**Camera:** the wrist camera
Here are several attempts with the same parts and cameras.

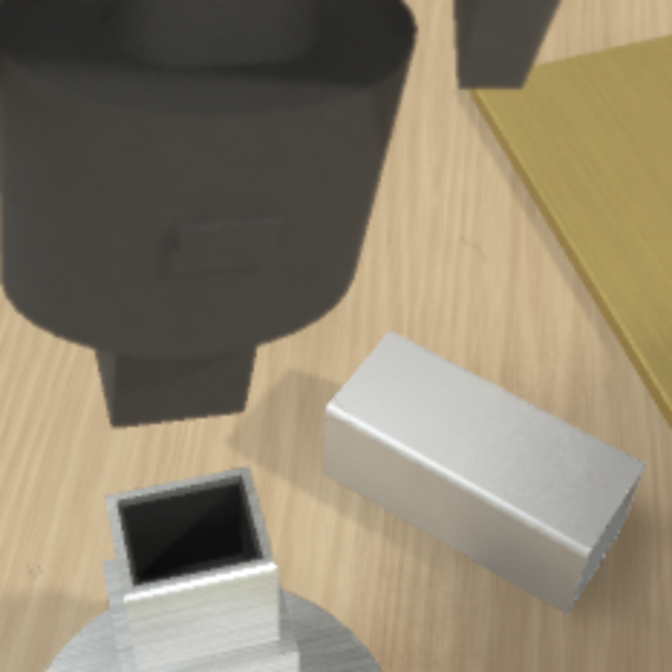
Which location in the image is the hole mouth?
x=188, y=529
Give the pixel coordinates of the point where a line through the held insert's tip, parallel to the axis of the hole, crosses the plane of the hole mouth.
x=184, y=512

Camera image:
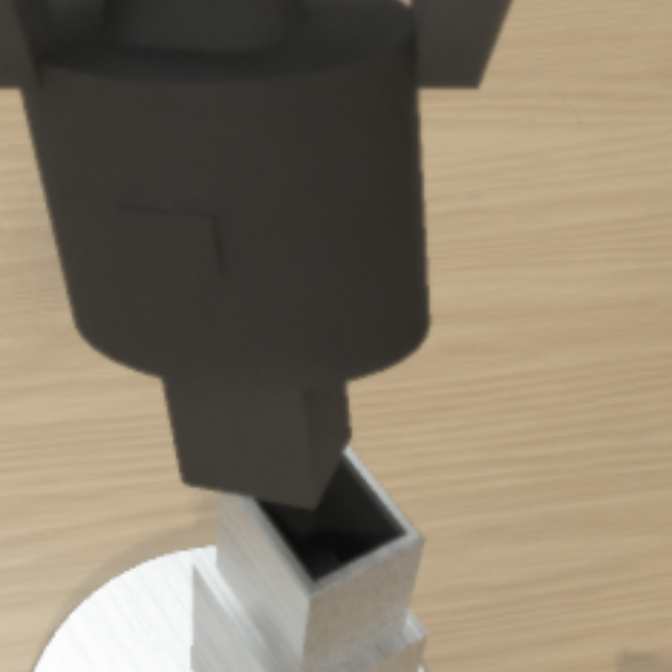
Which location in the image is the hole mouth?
x=320, y=504
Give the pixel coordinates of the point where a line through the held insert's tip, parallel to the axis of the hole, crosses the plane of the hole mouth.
x=263, y=528

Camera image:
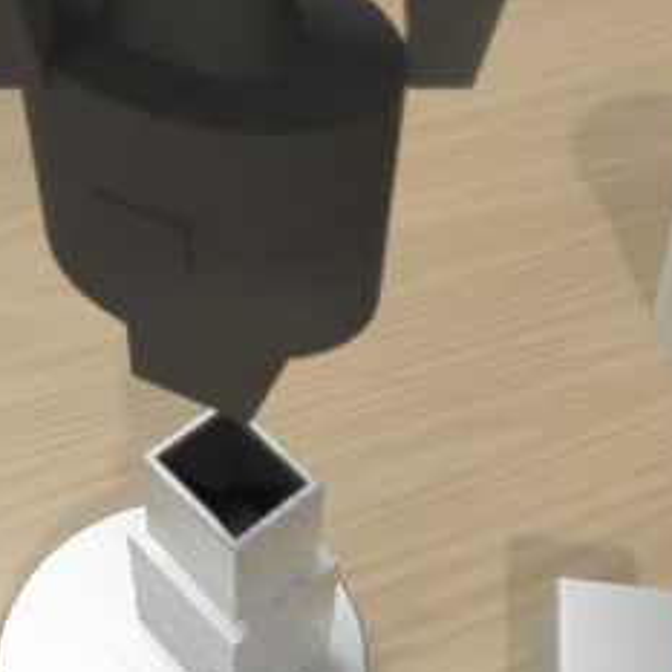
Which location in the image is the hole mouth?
x=231, y=469
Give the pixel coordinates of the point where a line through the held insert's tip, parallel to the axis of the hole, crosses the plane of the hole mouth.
x=217, y=492

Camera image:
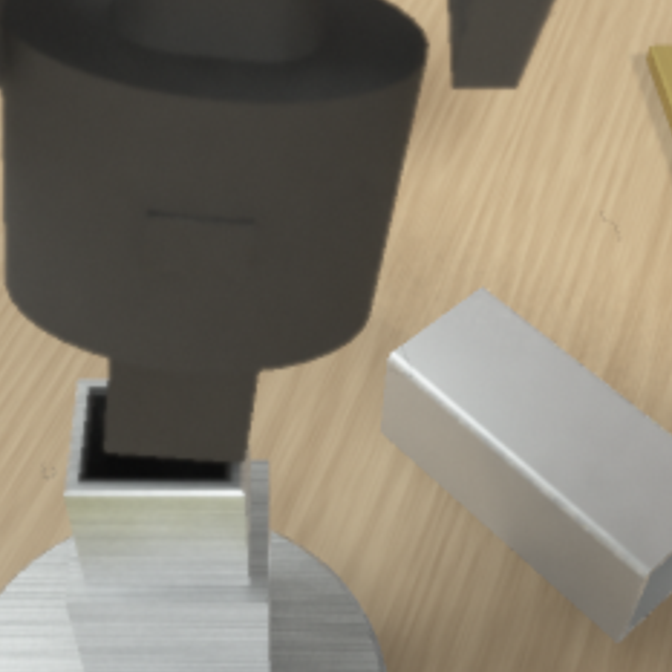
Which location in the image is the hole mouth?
x=158, y=433
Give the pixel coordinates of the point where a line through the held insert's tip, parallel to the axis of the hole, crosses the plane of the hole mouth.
x=178, y=431

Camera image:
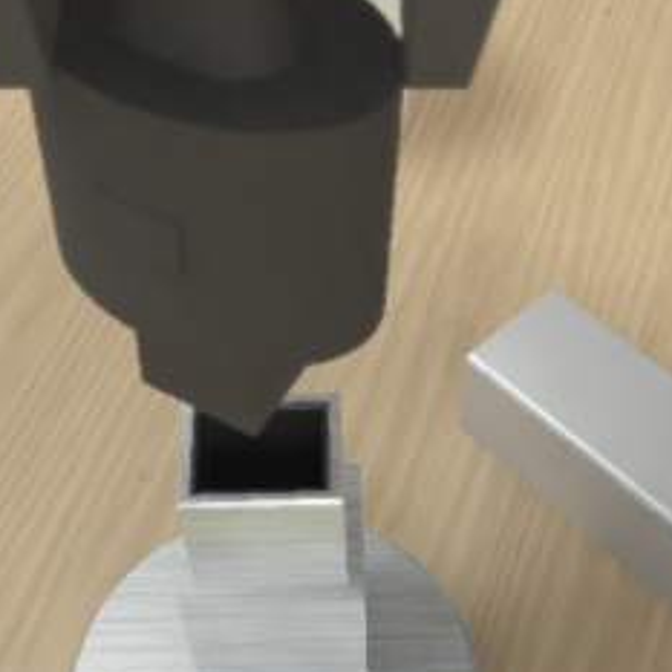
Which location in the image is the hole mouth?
x=260, y=447
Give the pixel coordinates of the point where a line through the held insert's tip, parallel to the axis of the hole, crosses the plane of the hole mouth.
x=234, y=435

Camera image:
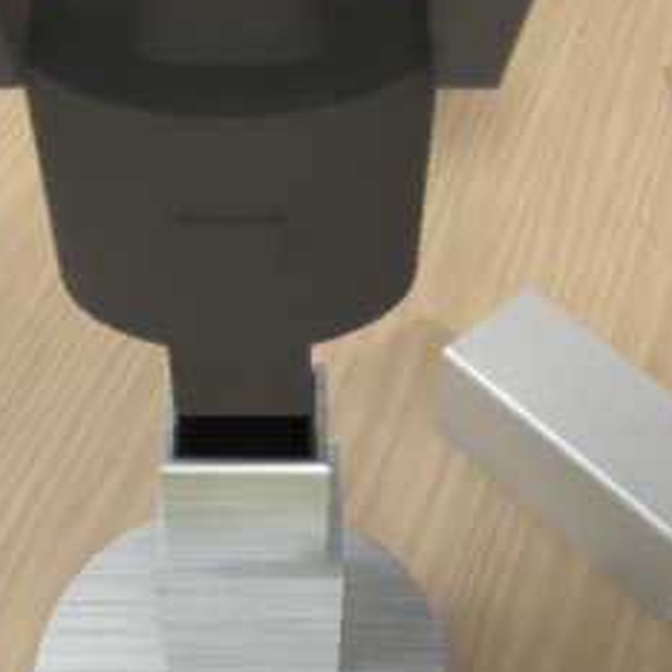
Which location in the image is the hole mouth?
x=245, y=413
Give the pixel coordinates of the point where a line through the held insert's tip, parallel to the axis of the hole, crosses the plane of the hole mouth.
x=245, y=413

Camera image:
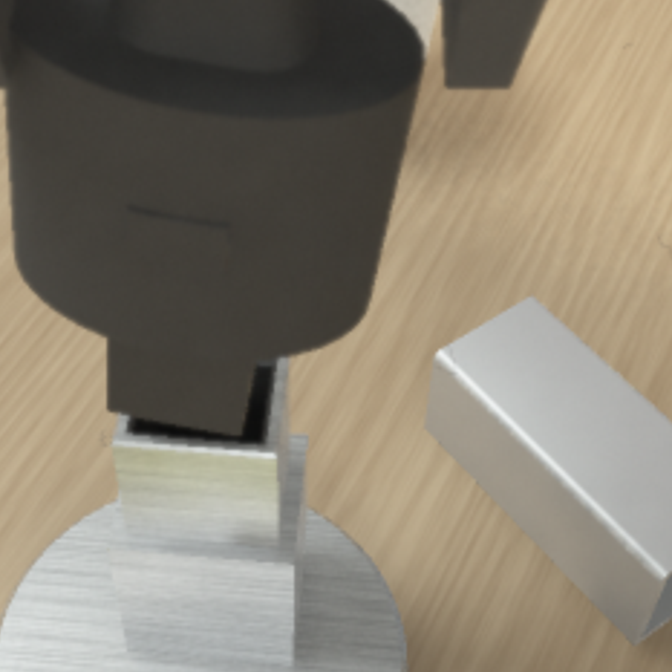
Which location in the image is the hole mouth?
x=202, y=395
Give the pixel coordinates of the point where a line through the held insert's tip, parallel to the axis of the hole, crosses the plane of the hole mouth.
x=187, y=430

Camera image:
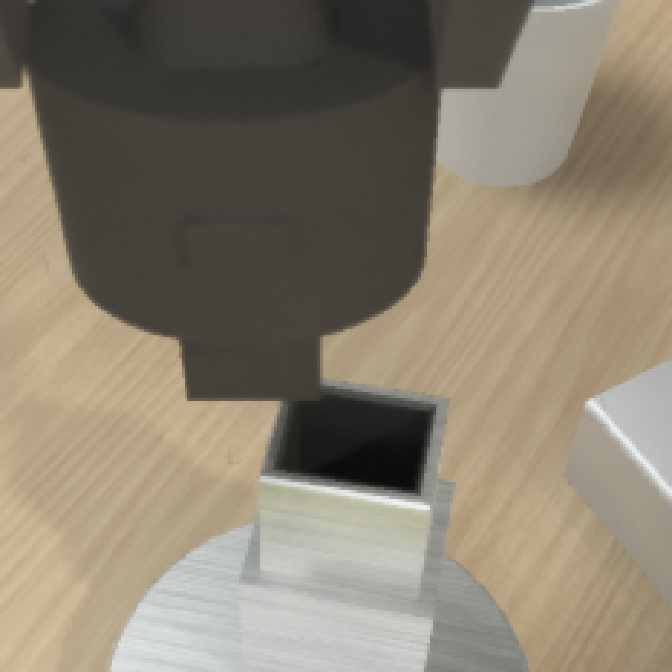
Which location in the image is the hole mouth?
x=356, y=436
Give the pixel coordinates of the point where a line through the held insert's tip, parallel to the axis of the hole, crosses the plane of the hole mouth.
x=255, y=385
